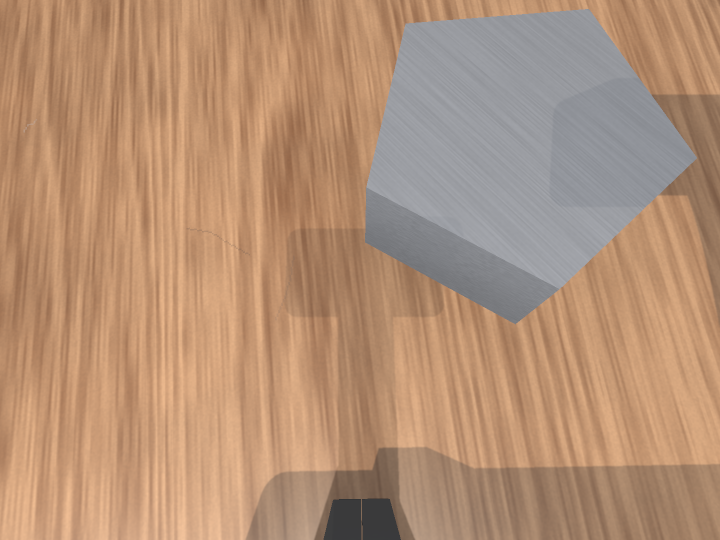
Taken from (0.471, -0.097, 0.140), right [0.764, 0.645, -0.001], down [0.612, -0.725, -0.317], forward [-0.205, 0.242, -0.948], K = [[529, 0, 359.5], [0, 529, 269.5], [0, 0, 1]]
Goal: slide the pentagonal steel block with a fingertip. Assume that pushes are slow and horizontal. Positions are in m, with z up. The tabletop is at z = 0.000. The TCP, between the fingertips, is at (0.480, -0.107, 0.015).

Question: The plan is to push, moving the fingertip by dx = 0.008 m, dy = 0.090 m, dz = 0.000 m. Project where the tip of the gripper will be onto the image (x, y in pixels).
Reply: (613, 239)

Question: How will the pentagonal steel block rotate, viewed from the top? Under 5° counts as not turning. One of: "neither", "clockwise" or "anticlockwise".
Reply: anticlockwise
